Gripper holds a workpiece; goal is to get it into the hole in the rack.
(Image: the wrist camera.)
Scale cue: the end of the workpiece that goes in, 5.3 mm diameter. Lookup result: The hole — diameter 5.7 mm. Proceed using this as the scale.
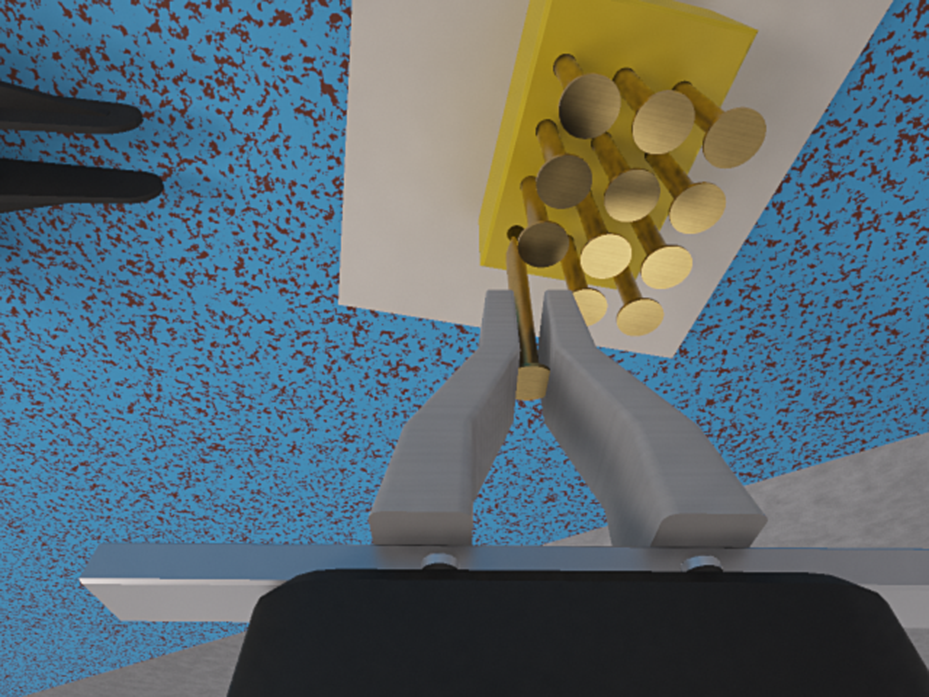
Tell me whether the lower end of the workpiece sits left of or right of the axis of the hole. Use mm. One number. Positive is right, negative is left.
-1

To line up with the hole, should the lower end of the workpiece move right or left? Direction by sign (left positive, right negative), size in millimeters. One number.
-1

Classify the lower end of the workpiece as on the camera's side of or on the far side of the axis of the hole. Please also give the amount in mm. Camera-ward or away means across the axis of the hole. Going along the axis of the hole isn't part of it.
camera's side, 5 mm

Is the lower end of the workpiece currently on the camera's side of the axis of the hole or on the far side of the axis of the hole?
camera's side

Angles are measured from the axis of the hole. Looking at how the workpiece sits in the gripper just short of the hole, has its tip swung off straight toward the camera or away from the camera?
Its tip has swung 7.7° toward the camera.

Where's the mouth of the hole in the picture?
(516, 233)

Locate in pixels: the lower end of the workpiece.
(513, 237)

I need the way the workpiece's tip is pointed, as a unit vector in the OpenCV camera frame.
[0.00, -0.75, 0.67]

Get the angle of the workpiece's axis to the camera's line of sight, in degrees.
36.5°

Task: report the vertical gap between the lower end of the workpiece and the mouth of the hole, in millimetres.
10 mm

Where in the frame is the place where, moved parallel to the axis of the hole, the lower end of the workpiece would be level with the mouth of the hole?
(511, 220)
